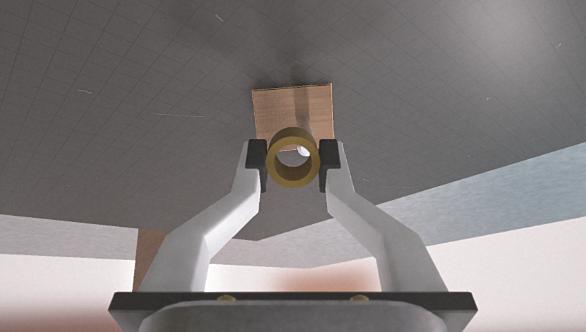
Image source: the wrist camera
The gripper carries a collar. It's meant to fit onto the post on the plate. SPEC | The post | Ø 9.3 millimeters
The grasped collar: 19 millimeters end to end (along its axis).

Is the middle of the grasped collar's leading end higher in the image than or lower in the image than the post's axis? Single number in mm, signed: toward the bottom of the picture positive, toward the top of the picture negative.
-3.4
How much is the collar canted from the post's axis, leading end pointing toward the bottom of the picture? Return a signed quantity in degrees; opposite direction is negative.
0
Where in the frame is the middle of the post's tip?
(306, 148)
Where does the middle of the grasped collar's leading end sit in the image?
(292, 150)
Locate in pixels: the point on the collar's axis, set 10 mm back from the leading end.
(292, 156)
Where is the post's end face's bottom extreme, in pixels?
(306, 153)
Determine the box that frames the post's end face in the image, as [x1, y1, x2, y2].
[300, 142, 312, 153]
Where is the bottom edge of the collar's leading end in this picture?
(292, 173)
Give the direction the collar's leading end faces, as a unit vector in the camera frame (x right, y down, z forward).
[0.00, -0.31, 0.95]
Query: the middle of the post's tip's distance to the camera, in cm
18.2 cm
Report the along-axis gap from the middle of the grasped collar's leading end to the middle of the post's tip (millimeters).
16.1 mm
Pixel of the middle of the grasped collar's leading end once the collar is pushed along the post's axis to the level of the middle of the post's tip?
(292, 141)
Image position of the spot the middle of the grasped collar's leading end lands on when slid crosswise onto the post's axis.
(307, 157)
